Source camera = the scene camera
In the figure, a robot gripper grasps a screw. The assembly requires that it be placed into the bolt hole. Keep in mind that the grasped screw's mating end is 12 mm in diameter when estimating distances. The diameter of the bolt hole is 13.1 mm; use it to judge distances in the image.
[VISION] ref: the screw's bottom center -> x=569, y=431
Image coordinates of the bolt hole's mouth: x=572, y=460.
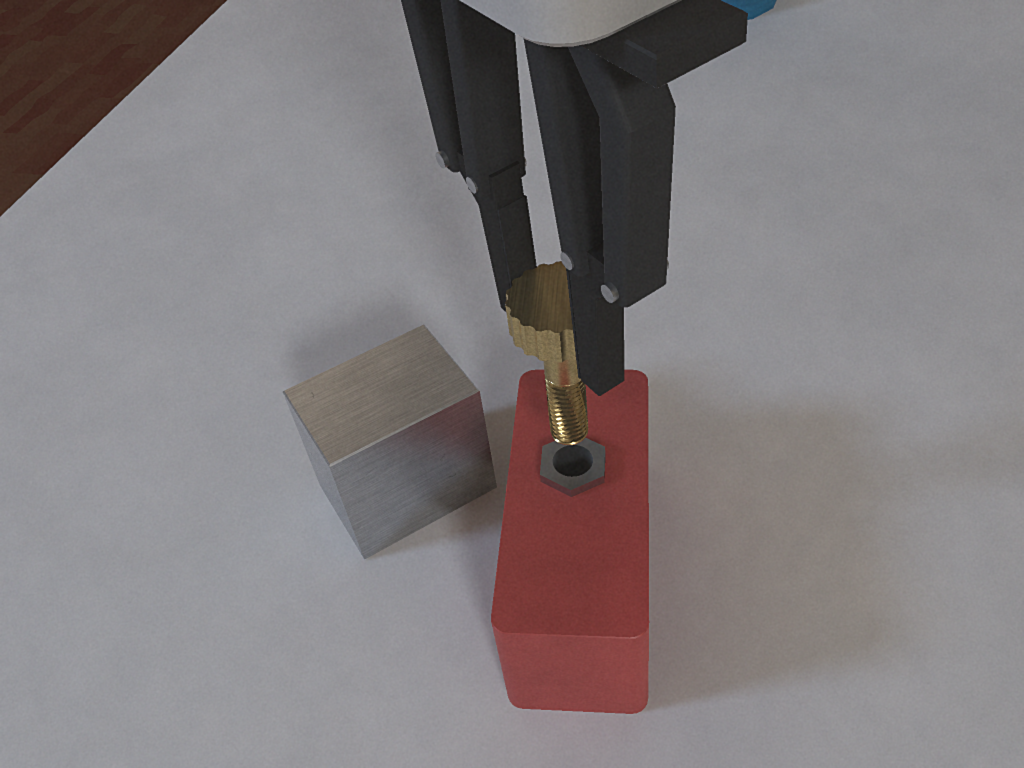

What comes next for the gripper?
It's lined up and straight, so push it straight in.
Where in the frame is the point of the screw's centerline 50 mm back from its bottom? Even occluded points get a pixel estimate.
x=559, y=313
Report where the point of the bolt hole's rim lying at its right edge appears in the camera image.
x=592, y=459
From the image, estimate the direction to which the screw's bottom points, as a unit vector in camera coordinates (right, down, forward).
[0.10, 0.68, 0.73]
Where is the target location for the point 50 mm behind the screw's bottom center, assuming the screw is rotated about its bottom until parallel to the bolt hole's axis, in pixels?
x=559, y=313
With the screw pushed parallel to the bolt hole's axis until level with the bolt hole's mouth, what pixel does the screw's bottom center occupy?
x=571, y=460
